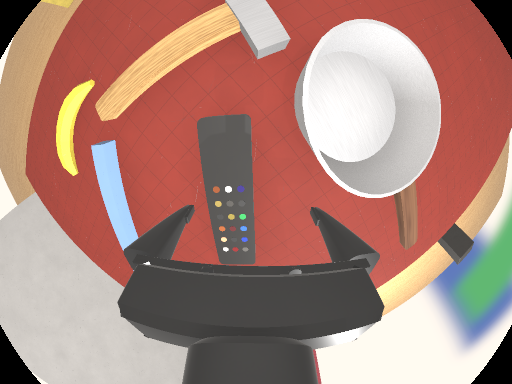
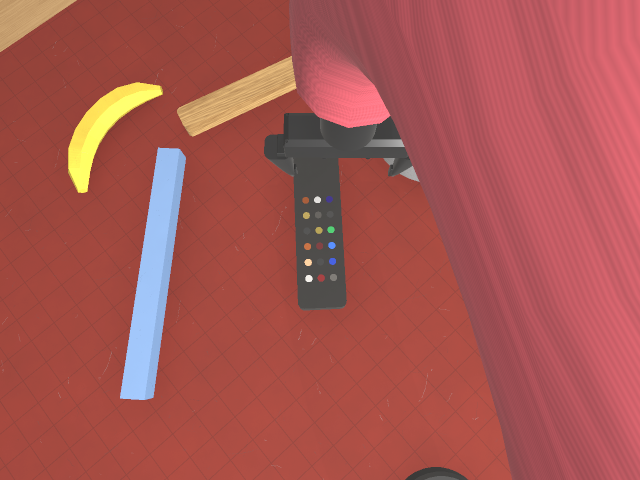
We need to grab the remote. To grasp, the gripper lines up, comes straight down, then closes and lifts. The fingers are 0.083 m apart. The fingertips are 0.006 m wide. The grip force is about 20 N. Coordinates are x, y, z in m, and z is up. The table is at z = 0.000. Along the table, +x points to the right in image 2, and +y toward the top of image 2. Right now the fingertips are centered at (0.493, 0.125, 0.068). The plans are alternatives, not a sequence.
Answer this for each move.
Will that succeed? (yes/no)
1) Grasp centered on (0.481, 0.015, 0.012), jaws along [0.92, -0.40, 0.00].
no
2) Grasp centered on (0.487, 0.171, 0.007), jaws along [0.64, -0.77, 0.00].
no
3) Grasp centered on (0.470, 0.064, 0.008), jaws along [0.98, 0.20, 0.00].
yes
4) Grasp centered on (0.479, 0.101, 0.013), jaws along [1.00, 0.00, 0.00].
yes
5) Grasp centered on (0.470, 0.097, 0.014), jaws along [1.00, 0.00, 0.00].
yes
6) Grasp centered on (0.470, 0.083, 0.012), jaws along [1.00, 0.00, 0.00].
yes
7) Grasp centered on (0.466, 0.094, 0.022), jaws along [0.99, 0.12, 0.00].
no
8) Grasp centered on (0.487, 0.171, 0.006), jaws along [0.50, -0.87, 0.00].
no
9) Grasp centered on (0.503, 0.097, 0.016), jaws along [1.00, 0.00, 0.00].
no
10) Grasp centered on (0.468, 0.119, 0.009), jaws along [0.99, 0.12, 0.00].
yes
